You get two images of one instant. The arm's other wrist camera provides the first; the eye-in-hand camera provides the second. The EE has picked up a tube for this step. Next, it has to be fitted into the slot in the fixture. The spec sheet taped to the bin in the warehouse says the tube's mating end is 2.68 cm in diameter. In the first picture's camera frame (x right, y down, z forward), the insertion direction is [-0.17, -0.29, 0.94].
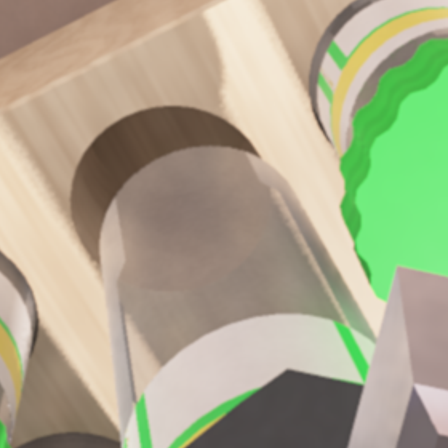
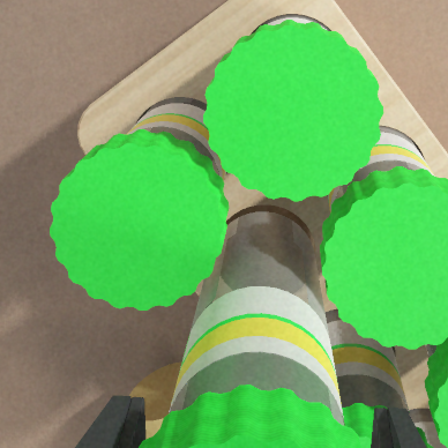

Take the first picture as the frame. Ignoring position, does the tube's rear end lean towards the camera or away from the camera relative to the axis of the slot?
away
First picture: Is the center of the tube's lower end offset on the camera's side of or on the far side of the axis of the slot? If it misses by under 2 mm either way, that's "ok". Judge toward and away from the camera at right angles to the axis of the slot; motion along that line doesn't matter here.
ok
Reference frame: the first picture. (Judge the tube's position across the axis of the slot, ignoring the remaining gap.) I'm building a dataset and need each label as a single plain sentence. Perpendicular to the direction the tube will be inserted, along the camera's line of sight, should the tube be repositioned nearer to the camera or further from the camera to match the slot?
It should be repositioned nearer to the camera.
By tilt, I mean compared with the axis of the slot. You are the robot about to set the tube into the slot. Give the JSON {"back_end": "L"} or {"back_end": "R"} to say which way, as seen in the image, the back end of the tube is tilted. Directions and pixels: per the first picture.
{"back_end": "R"}
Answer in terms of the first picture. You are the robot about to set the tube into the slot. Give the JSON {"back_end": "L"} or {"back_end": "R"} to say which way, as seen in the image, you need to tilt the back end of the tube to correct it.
{"back_end": "L"}
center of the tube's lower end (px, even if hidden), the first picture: [204, 239]
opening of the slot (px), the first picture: [172, 201]
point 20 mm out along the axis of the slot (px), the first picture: [175, 258]
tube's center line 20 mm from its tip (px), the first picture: [228, 313]
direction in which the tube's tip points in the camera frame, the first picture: [-0.25, -0.33, 0.91]
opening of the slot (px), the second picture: [264, 253]
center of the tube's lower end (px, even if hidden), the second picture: [262, 262]
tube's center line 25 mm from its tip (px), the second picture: [260, 308]
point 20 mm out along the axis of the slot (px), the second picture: [261, 292]
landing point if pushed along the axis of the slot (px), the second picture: [264, 240]
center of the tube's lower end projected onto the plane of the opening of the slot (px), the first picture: [199, 204]
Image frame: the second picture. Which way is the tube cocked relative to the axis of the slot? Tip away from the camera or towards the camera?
away
